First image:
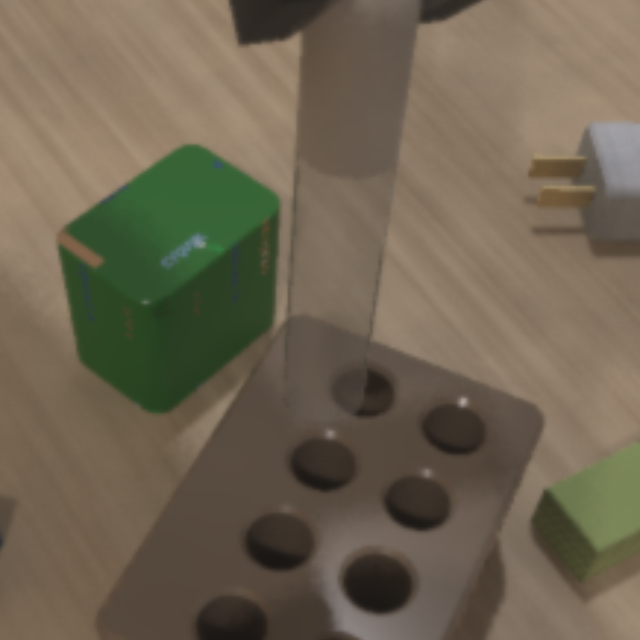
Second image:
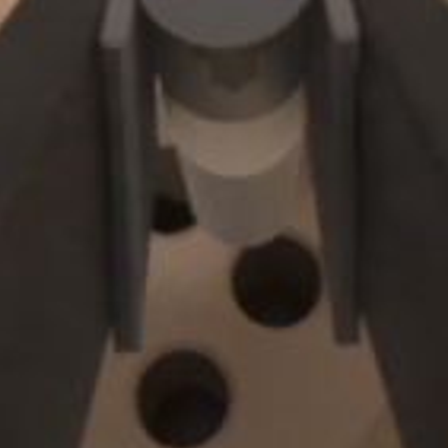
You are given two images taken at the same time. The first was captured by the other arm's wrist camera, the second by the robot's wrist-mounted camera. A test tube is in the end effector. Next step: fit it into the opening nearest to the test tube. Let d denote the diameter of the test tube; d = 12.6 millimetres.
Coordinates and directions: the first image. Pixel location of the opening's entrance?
(279, 537)
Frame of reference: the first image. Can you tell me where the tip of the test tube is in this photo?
(322, 397)
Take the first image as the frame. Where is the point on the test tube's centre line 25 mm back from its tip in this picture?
(335, 263)
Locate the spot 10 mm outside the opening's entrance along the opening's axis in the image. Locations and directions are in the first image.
(282, 507)
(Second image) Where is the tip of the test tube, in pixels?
(243, 194)
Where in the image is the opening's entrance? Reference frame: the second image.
(276, 279)
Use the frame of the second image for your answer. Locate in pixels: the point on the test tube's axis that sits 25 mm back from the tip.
(239, 148)
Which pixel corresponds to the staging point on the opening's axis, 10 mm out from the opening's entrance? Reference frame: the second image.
(277, 264)
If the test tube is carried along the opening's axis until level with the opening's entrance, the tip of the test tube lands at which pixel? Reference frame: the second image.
(243, 267)
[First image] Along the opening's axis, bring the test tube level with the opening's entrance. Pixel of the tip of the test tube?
(305, 540)
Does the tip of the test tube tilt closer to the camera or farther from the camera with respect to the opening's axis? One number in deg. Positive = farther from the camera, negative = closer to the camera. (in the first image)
-4
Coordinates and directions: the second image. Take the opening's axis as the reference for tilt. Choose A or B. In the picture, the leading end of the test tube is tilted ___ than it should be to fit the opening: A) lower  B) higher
B
